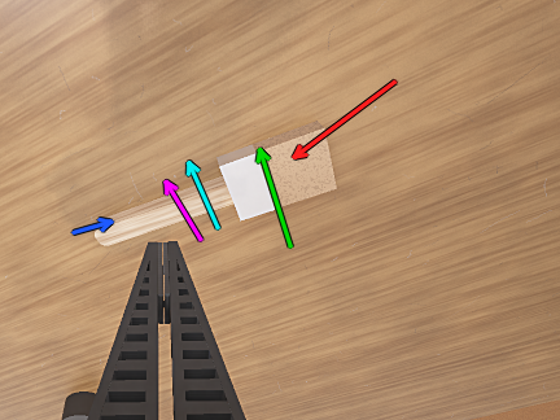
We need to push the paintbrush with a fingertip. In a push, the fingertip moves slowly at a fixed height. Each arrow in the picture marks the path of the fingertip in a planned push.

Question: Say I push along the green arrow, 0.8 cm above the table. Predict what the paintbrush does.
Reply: It slides, and turns counterclockwise by about 30° (seen from above).
